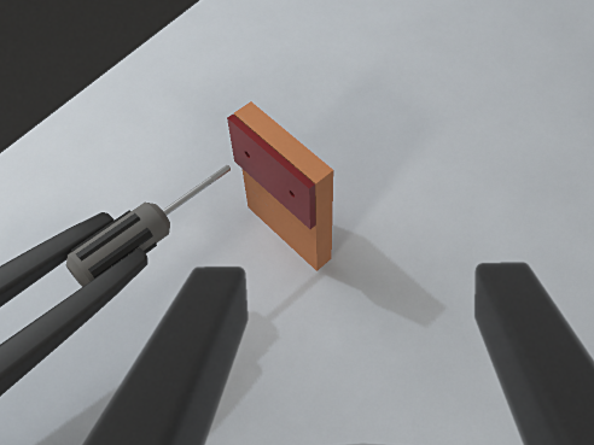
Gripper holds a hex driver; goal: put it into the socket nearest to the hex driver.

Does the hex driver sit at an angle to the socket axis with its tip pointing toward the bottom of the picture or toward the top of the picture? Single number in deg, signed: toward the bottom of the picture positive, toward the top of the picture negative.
0

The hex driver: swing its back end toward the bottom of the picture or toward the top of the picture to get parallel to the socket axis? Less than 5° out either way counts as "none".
none

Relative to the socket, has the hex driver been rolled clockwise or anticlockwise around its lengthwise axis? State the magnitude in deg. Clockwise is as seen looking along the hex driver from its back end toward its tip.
Can't tell exactly from this view: somewhere between 27° clockwise and 55° anticlockwise. A closer look or another angle would help.

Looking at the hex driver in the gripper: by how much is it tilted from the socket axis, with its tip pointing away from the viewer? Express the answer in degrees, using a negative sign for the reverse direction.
0

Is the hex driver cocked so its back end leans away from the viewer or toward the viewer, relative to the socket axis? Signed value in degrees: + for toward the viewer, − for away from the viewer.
0
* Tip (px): [229, 167]
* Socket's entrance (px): [247, 154]
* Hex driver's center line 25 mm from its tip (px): [184, 198]
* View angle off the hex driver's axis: 72°
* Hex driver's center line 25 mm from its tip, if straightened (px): [184, 198]
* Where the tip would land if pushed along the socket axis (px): [246, 154]
